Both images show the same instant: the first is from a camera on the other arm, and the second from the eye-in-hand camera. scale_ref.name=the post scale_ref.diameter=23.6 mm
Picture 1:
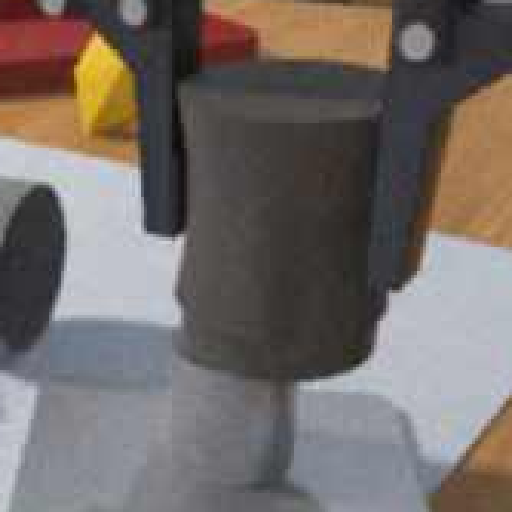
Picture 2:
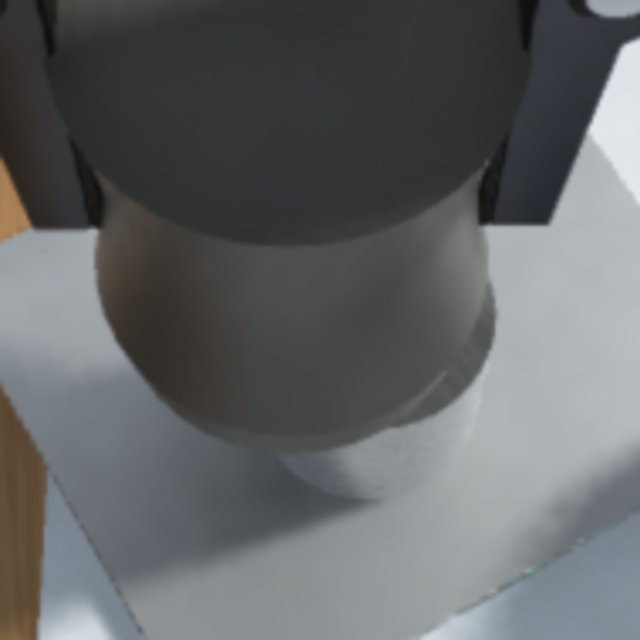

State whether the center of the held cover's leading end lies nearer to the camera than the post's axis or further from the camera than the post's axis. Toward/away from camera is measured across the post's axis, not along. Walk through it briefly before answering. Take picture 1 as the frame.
Picture 1: bottom at (276, 335), post at (236, 342)
Picture 2: bottom at (292, 293), post at (372, 312)
Let g be the gap along the axis, d the offset away from picture 1's camera, and s the offset to the right in picture 1
s ≈ 6.7 mm
In picture 1 it looks 1.7 mm out along the axis: 0.9 g + 0.44 d - 0.01 s = 1.7
In picture 2 it looks 1.4 mm out along the axis: 0.39 g - 0.81 d - 0.44 s = 1.4
Solving: g = 3.7 mm, d = -3.6 mm
So: Nearer

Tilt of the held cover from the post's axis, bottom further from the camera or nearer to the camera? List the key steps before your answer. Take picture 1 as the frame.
If it were straight, the held cover would be seen about 64° from end-on
It's seen about 62° from end-on
Its rear end leans 64 - 62 = 2° nearer to the camera, so its bottom points further from the camera
So: Further
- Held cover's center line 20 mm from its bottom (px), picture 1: (284, 225)
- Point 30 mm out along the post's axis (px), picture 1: (250, 177)
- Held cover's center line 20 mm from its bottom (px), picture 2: (290, 186)
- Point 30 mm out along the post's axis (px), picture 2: (380, 165)
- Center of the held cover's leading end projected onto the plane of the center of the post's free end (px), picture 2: (293, 309)
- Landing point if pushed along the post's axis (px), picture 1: (274, 355)

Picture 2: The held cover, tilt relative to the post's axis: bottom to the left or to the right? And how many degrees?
1 degree left
